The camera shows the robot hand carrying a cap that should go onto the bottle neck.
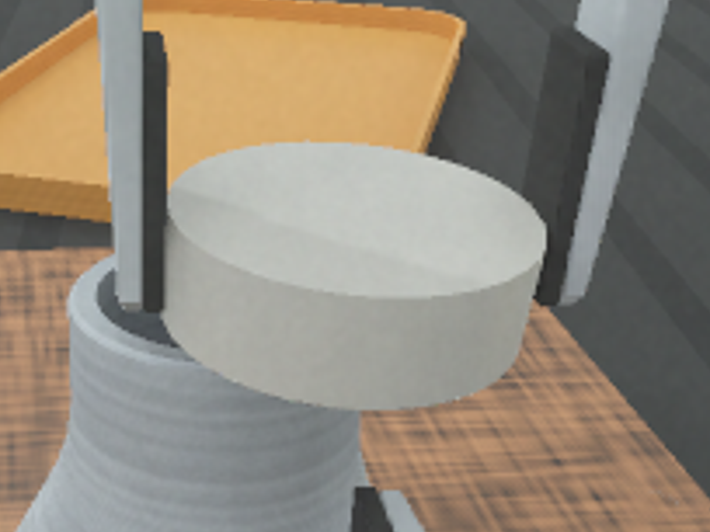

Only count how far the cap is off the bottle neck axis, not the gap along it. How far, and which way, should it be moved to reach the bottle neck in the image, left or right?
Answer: 13.9 mm left
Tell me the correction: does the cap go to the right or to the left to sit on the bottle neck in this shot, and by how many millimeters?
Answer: To the left, 13.9 millimeters
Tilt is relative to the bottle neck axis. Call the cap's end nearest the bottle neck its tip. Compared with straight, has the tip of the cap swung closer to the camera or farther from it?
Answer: farther
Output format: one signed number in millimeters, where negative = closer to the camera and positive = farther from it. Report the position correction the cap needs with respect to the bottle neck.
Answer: 6.2
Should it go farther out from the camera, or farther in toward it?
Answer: Farther out from the camera, 6.2 mm.
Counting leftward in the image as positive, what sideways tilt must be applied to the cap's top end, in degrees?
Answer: 2°
